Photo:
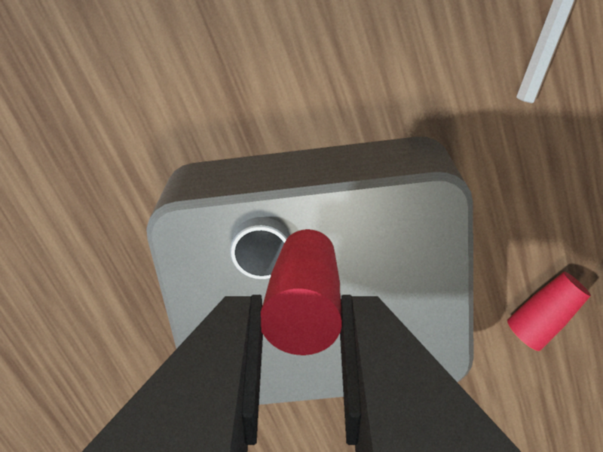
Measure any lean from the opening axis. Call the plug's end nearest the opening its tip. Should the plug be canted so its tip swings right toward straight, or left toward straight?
Left

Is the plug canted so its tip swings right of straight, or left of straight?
Right

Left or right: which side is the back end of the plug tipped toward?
Left

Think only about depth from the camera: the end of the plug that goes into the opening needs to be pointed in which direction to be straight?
Away from the camera

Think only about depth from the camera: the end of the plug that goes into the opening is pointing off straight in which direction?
Toward the camera

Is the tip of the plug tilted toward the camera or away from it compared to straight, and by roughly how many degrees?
Toward the camera, 2°

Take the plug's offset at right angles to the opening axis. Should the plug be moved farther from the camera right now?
Yes

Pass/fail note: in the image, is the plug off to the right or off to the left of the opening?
Off to the right

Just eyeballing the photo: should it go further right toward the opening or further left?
It should go further left.
